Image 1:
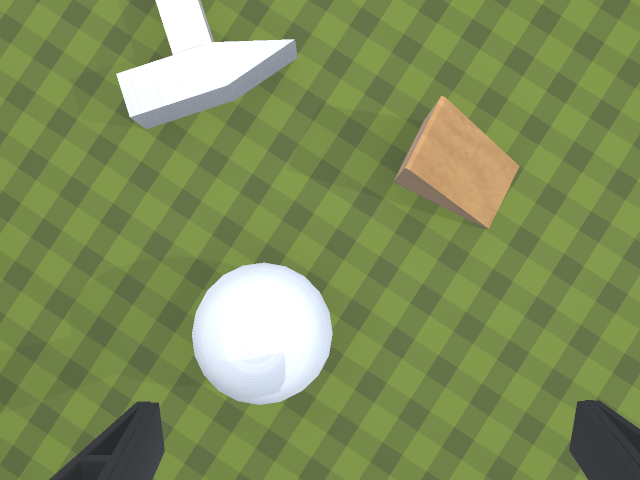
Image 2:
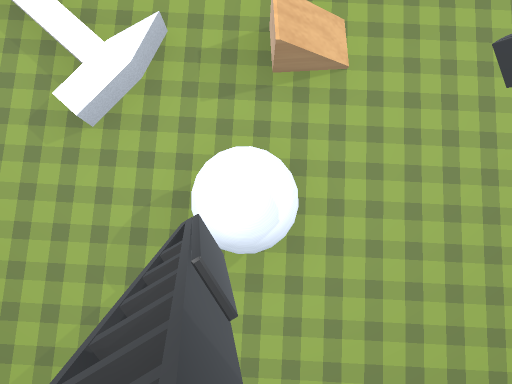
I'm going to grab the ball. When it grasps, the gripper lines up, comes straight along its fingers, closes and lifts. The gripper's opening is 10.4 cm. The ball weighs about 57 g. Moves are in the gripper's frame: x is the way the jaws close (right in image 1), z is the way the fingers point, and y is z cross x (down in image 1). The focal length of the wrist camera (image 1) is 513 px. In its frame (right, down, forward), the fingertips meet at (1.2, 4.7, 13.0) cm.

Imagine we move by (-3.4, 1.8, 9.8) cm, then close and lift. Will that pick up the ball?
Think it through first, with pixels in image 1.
Open fingertips: (157, 319) and (389, 318)
Their height above the table: 0.9 cm
Way in: clear.
The fingers overlap it by 4.7 cm from their tips.
Width at the pads: 5.6 cm
Once gripped, the pads press on it head-on.
Weight: about 57 g
Center of mass: (263, 332)
The pads can hold that.
Answer: Yes
